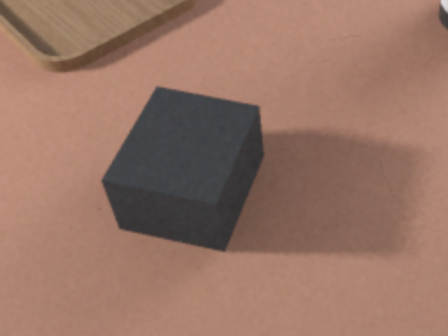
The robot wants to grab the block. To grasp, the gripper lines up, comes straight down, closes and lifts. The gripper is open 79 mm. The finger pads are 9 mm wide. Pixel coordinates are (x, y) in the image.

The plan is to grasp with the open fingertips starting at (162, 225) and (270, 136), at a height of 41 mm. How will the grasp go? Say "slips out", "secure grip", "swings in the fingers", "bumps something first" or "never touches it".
slips out
